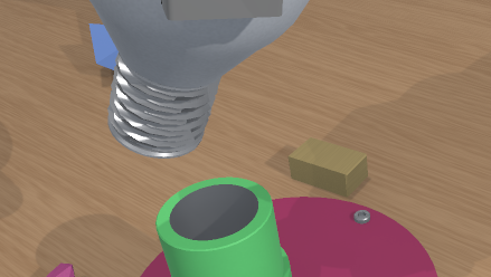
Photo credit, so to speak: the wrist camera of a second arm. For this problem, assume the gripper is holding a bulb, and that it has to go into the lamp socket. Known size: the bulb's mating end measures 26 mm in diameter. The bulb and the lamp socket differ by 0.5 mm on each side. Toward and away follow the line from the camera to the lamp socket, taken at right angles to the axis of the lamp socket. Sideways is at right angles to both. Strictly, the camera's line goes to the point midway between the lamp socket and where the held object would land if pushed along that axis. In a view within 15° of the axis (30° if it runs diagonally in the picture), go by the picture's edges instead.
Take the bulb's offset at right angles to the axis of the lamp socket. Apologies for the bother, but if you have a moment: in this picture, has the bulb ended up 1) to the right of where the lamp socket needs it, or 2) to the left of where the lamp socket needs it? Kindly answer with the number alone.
2
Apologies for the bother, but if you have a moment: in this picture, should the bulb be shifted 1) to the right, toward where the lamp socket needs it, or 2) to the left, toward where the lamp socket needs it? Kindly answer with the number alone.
1
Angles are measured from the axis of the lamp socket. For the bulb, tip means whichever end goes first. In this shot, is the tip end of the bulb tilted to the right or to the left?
It's tilted to the left.
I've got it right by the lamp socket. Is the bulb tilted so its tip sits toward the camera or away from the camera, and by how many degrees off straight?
Tip away from the camera, 17°
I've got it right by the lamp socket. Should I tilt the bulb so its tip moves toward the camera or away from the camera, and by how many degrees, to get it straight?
Tip toward the camera, 17°
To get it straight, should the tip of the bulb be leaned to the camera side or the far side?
Lean it 17° to the camera side.
